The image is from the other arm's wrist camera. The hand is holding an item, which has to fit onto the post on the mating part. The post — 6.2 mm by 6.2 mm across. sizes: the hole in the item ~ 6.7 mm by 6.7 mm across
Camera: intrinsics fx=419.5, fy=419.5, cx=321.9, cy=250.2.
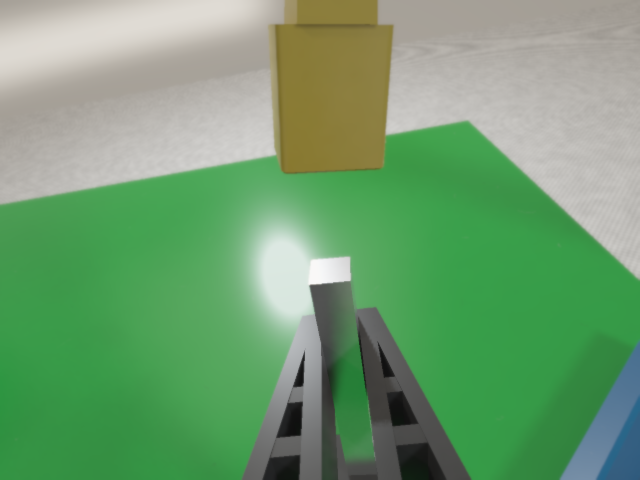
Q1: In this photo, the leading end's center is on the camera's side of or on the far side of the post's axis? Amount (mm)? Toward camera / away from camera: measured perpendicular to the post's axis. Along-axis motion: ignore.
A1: Far side, 3 mm
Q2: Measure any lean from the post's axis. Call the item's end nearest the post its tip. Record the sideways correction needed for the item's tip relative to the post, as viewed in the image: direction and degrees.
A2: Right, 8.9°
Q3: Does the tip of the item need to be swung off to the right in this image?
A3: Yes.
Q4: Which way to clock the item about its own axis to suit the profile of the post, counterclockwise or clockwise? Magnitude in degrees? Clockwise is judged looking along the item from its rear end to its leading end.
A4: Clockwise, 13.1 degrees
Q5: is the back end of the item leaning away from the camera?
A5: yes
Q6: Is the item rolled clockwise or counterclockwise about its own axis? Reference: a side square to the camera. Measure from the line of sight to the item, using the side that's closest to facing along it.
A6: Counterclockwise
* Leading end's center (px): [325, 158]
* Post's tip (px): [329, 270]
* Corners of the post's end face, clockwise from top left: [311, 260], [349, 256], [350, 280], [308, 284]
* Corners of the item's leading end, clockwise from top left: [273, 148], [359, 144], [385, 170], [281, 175]
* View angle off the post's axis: 54.4 degrees
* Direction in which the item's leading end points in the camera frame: [0.00, 0.88, 0.47]
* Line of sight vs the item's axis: 74.4 degrees
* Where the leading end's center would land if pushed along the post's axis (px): [339, 255]
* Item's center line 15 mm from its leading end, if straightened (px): [307, 38]
